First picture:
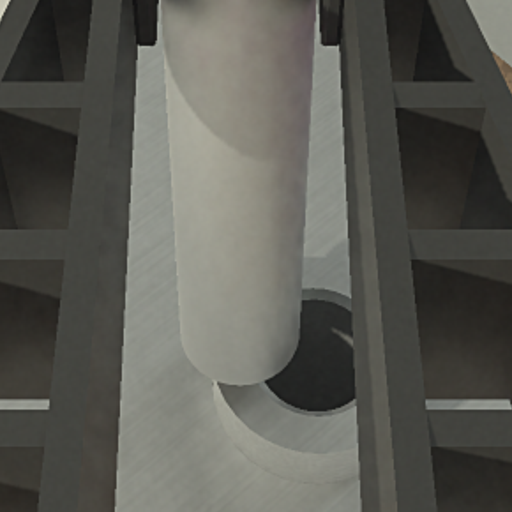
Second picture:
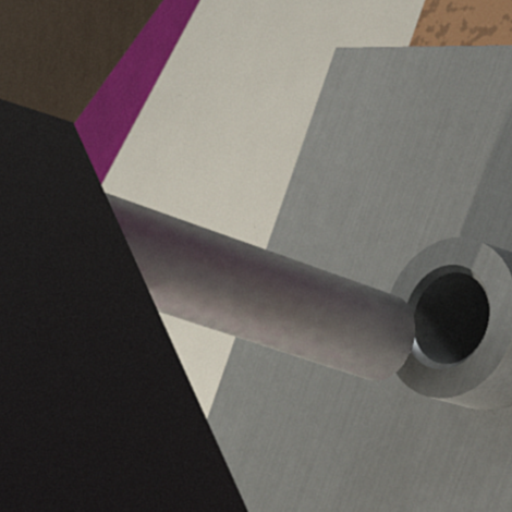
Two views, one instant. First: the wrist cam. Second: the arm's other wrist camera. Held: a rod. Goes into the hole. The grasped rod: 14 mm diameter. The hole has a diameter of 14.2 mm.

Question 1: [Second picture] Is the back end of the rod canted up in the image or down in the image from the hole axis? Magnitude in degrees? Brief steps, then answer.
Tip at (385, 338)
30 mm back along its center line: (223, 283)
If it were straight, that would be at (224, 292)
The difference has a component of 8.2 px up in the image
At about 6.7 px/mm, that's 8.2 / 6.7 = 1.2 mm
Its back end leans asin(1.2 / 30) = 2° that way, so its tip points down in the image
Answer: 2° up
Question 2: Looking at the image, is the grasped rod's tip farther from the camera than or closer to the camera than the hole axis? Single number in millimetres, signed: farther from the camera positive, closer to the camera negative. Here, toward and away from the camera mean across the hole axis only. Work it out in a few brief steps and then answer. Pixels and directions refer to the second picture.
The second picture: tip at (385, 338), hole at (444, 316)
The first picture: tip at (239, 333), hole at (316, 350)
Let g be the gap along the axis, d the offset away from the second picture's camera, and s the offset downward in the second picture
s ≈ 5.9 mm
In the second picture it looks 7.1 mm out along the axis: 0.72 g + 0.7 d - 0.02 s = 7.1
In the first picture it looks -9.1 mm across the axis (right is positive): -0.79 d - 0.61 s = -9.1
Solving: g = 3.3 mm, d = 7.0 mm
Answer: 7.0
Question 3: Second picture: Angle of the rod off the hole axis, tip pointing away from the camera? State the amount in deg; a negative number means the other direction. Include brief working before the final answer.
If it were straight, the rod would be seen about 48° from end-on
It's seen about 51° from end-on
Its back end leans 51 - 48 = 3° farther from the camera, so its tip points closer to the camera
Answer: -3
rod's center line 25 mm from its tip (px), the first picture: (239, 210)
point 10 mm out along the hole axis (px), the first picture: (319, 310)
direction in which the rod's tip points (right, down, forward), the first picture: [0.00, 0.72, 0.69]
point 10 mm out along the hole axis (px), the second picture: (392, 300)
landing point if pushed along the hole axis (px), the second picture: (401, 343)
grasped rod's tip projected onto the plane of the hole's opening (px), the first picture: (240, 346)
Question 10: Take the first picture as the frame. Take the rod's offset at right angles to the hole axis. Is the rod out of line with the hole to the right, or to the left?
left
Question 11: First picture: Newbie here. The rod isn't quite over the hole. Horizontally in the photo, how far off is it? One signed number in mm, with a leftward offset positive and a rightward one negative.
+9.1 mm
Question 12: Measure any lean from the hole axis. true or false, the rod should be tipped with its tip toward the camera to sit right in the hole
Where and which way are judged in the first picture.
false
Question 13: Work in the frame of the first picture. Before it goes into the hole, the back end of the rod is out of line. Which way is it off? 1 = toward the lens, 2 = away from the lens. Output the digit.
2
